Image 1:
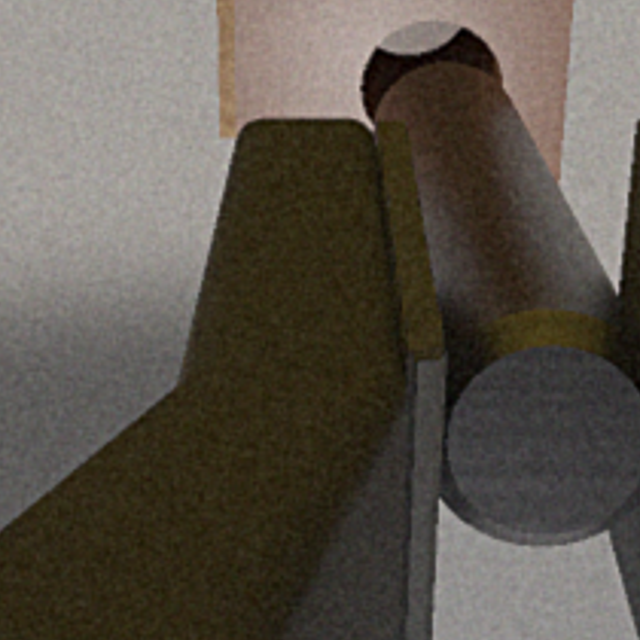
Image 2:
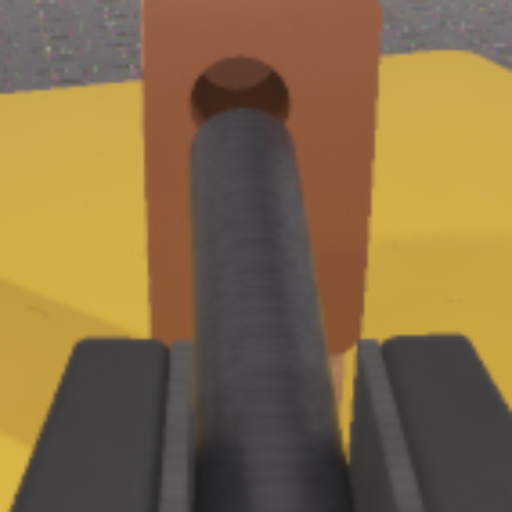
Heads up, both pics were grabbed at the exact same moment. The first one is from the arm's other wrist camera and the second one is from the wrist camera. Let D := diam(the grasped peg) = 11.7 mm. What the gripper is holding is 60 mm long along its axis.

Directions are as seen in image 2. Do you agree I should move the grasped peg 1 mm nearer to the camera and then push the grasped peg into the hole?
Not yet. Swing the grasped peg's back end 10.7° nearer to the camera, pivoting on its leading end. Then make that move, and guide it straight in.
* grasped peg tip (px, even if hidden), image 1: [444, 130]
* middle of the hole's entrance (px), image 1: [431, 87]
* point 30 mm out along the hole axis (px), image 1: [469, 250]
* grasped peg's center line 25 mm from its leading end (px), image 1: [474, 219]
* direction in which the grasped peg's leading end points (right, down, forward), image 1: [0.01, -0.25, 0.97]
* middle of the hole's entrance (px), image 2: [239, 104]
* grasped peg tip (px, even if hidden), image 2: [242, 147]
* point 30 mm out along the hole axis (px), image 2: [246, 212]
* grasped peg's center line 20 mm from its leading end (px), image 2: [251, 261]
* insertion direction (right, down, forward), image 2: [-0.02, -0.29, 0.96]
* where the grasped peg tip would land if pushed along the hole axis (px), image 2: [239, 112]
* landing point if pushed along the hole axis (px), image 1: [431, 76]
